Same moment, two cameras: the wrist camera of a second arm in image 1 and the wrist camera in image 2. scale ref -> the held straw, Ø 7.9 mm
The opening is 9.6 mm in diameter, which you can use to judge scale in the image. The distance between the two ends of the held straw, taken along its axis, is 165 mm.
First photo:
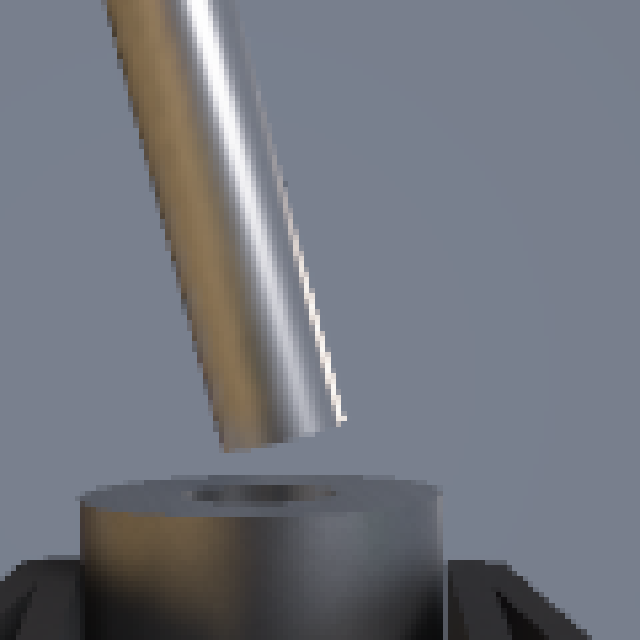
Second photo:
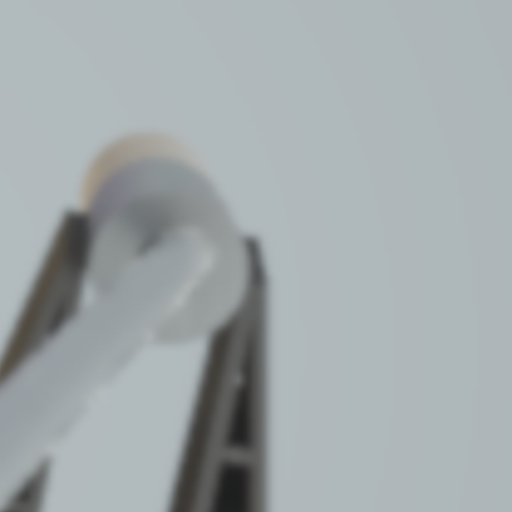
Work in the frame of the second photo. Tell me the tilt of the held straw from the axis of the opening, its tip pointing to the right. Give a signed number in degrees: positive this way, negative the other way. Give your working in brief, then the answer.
Tip at (184, 253)
50 mm back along its center line: (111, 329)
If it were straight, that would be at (215, 341)
The difference has a component of 103.6 px to the left
At about 8.9 px/mm, that's 103.6 / 8.9 = 11.6 mm
Its rear end leans asin(11.6 / 50) = 13° that way, so its tip points to the right
Final answer: 13
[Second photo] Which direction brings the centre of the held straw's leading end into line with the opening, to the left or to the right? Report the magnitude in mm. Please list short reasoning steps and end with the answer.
Tip at (184, 253), opening at (168, 269)
Gap along the axis ≈ 3.3 mm
Pushed straight in, it lands at (183, 248)
Its miss has a component of 13.9 px to the right
Scale that way ≈ 7.28 px/mm
Offset = 13.9 / 7.28 = 1.9 mm
Final answer: left, 1.9 mm
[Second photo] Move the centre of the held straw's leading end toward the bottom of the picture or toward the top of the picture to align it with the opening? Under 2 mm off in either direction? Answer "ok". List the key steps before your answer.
Tip at (184, 253), opening at (168, 269)
Gap along the axis ≈ 3.3 mm
Pushed straight in, it lands at (183, 248)
Its miss has a component of 20.9 px toward the top of the picture
Scale that way ≈ 7.01 px/mm
Offset = 20.9 / 7.01 = 3.0 mm
Final answer: down
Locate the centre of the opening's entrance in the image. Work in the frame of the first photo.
(259, 493)
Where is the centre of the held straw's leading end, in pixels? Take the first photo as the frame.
(283, 434)
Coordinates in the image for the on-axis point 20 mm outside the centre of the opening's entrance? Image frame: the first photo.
(253, 164)
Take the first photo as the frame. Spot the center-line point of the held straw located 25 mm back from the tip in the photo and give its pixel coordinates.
(180, 43)
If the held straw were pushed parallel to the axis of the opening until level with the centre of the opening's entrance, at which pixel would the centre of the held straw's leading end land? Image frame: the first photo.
(284, 487)
